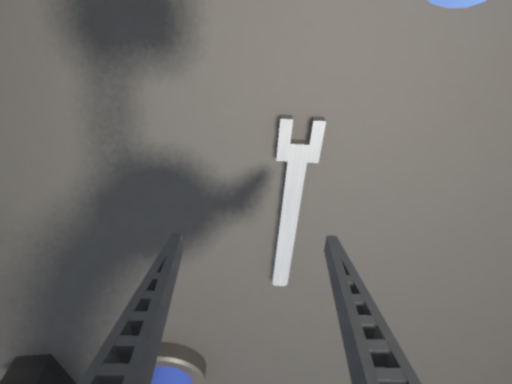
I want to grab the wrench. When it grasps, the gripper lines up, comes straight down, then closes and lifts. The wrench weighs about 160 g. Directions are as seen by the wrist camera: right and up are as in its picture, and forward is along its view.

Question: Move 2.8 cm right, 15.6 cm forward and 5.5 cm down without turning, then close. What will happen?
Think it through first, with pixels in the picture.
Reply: Open fingertips: (249, 275) and (320, 277)
Their height above the table: 0.2 cm
Way in: clear.
The fingers overlap it by 0.6 cm from their tips.
Width at the pads: 1.3 cm
Once gripped, the pads press on it head-on.
Weight: about 160 g
Center of mass: (290, 206), 8.3 cm horizontally from the middle of where it's gripped
The pads can hold that.
Answer: It's held firmly, and lifts cleanly.

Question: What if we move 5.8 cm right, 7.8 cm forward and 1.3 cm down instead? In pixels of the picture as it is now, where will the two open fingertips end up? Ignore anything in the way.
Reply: (291, 242) and (386, 244)

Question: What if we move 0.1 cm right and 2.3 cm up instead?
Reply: (185, 190) and (327, 192)
